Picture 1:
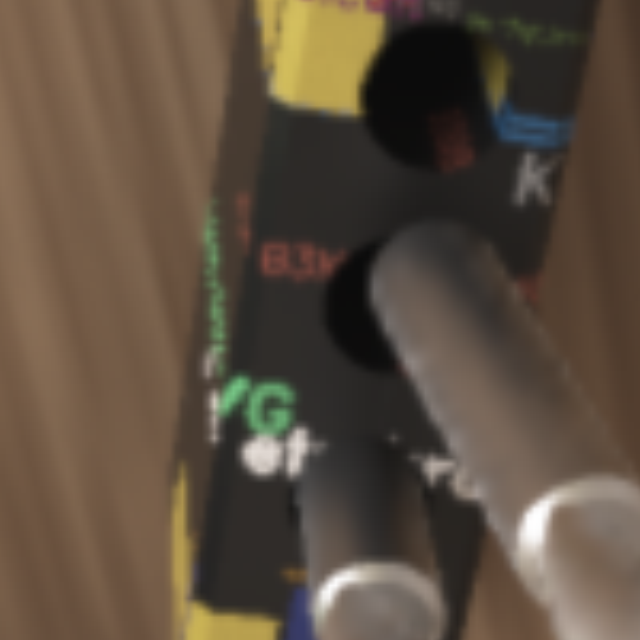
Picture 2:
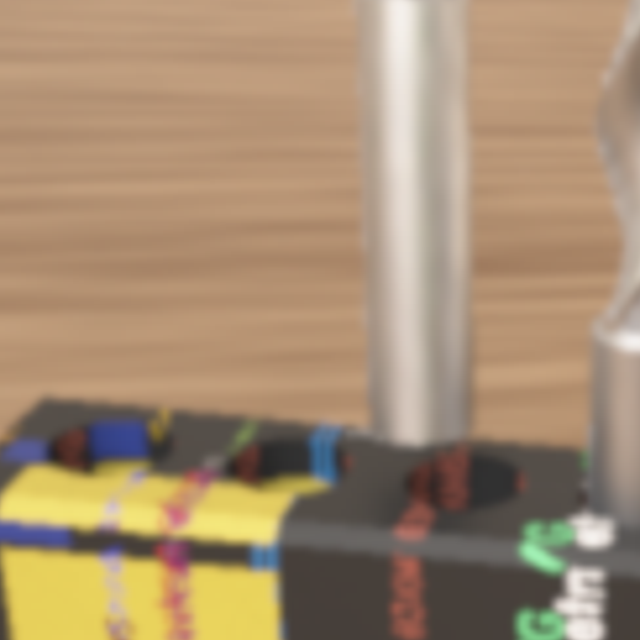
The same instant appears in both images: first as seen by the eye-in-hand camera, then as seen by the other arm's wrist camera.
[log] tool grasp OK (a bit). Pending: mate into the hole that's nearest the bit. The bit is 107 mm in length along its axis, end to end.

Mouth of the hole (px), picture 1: (397, 307)
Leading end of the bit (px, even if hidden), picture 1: (431, 277)
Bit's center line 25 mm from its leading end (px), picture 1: (509, 409)
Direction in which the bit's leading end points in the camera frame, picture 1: [-0.28, -0.56, 0.78]
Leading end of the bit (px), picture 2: (422, 437)
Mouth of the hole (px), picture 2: (465, 481)
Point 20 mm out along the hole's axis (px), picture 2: (463, 313)
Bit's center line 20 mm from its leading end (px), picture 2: (418, 257)
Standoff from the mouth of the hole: 4 mm
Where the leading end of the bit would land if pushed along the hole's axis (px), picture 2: (423, 469)
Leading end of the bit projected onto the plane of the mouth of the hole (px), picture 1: (427, 256)
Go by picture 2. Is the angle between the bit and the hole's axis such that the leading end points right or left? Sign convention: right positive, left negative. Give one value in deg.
0
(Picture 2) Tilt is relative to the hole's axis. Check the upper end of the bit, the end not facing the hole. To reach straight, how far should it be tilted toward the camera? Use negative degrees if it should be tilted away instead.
9°
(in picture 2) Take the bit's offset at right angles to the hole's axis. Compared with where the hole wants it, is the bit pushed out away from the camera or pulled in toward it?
Pushed out
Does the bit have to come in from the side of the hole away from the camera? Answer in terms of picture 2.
Yes
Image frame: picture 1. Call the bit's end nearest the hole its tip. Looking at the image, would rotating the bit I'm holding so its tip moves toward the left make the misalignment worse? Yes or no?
Yes
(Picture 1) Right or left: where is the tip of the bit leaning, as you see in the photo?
left
